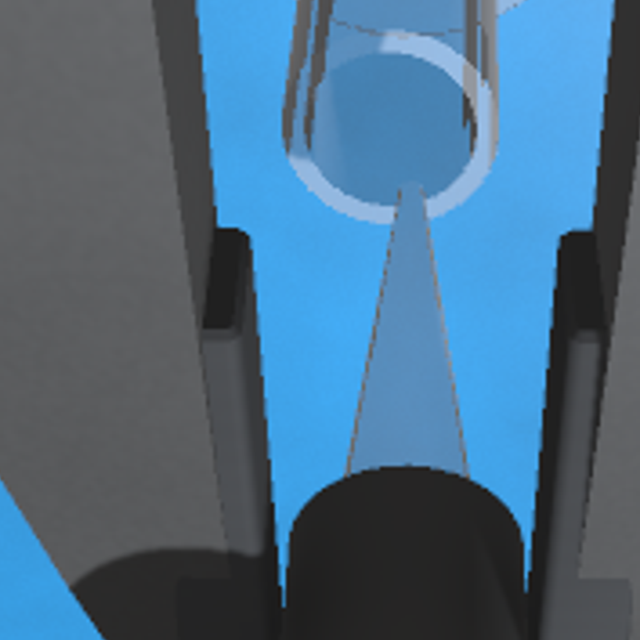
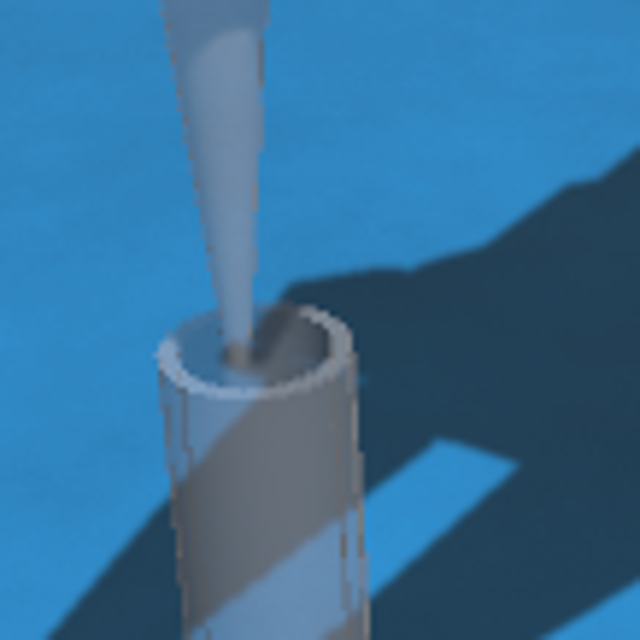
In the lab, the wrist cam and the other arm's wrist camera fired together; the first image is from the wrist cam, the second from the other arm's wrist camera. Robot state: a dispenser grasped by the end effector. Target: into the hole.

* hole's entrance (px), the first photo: (390, 132)
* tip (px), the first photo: (411, 190)
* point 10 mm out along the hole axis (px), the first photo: (386, 192)
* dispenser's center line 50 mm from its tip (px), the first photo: (405, 555)
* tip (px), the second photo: (238, 361)
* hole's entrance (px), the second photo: (254, 349)
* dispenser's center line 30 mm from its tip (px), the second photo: (220, 105)
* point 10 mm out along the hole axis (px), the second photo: (248, 267)
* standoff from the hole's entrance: 1.7 mm
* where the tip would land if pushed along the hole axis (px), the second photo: (239, 376)
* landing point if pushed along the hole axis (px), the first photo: (411, 180)
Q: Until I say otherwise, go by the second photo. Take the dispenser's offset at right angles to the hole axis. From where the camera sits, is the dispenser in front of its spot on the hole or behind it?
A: in front
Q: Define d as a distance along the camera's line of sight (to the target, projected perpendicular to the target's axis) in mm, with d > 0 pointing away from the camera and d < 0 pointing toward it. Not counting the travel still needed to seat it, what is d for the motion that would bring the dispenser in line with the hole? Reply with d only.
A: 5.5
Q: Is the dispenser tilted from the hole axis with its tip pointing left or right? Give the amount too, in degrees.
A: left, 1°
